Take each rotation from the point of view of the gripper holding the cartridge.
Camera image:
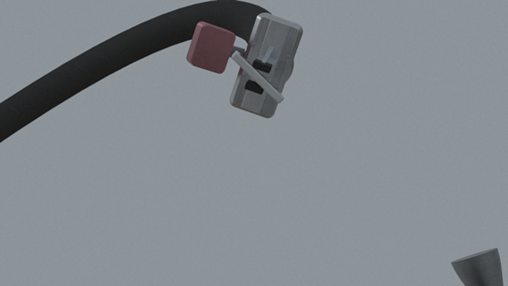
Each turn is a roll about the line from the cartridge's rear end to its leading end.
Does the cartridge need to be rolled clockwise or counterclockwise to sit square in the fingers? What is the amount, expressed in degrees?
25° clockwise
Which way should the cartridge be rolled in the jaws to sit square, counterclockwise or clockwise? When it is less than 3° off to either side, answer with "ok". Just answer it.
clockwise
